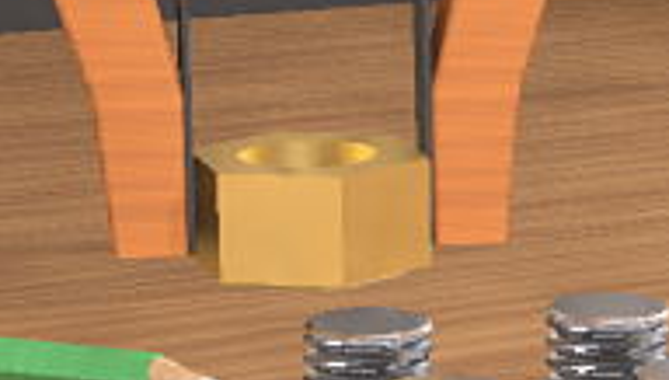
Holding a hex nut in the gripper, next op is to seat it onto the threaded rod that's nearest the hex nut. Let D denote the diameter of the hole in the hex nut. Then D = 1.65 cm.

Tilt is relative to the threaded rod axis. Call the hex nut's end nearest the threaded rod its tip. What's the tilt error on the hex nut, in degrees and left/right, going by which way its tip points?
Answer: 2° right
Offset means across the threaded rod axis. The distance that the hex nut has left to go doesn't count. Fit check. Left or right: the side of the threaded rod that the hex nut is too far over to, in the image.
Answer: Left
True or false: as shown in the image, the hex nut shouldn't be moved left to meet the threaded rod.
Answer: True
